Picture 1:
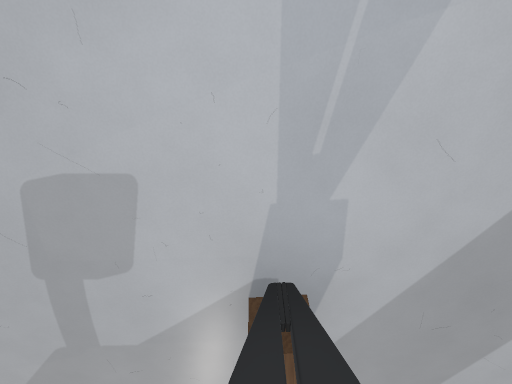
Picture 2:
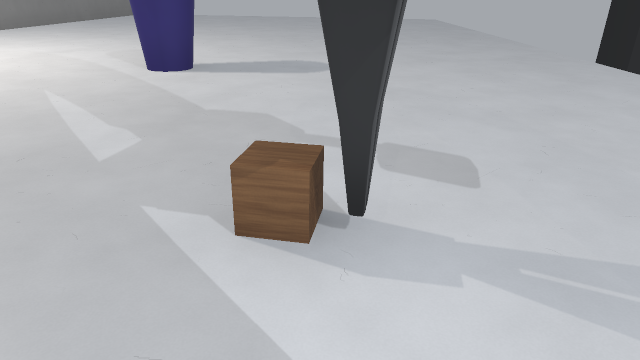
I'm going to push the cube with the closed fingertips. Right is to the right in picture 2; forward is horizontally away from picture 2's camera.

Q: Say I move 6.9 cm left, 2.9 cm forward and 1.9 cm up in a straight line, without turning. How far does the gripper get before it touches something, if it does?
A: About 1.3 cm
